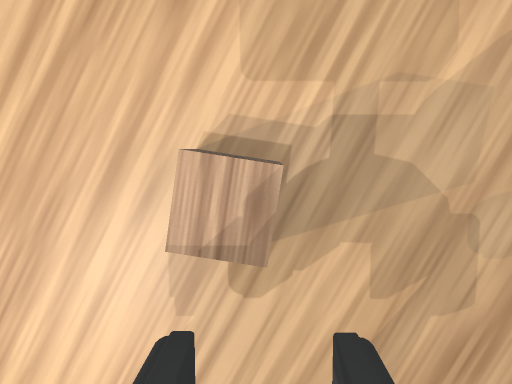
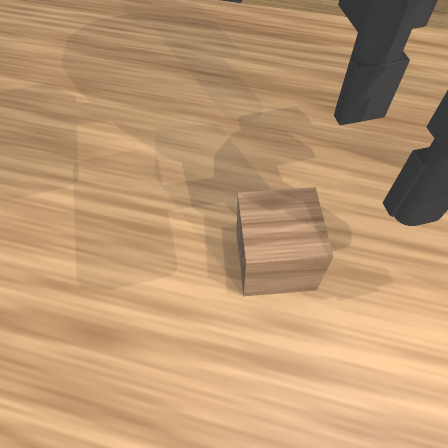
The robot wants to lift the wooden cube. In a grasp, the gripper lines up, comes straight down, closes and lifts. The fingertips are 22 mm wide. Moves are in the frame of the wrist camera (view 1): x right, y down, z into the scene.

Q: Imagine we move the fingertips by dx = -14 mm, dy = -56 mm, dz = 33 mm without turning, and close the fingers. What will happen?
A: It's held firmly, and lifts cleanly.

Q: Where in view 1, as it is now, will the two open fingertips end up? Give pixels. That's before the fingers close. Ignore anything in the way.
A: [173, 201] and [284, 201]

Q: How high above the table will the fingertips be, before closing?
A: 15 mm
